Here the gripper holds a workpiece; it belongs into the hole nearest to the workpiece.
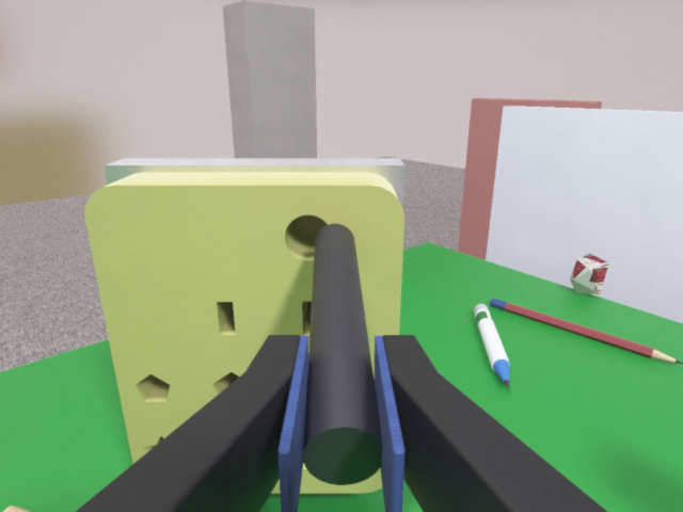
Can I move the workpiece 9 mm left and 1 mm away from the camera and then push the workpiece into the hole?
No. Tilt the workpiece's rear end 2.4° left and 5.1° toward the camera, pivoting on its leading end. Then make that move, and push it straight in.
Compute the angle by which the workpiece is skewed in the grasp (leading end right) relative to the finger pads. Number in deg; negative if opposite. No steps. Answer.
-1.7
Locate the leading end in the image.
[334, 242]
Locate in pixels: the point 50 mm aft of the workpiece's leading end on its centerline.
[338, 321]
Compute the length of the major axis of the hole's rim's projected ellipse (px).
48 px
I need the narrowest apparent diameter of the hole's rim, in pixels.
45 px
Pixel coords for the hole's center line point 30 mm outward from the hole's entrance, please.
[302, 269]
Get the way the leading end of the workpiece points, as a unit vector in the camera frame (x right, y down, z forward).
[-0.03, -0.43, 0.90]
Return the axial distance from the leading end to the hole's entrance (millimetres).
5 mm
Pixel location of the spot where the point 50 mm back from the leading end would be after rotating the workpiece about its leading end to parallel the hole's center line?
[332, 305]
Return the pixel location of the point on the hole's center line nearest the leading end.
[307, 242]
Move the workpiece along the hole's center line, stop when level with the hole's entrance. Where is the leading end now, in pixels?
[334, 237]
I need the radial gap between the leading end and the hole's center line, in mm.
9 mm
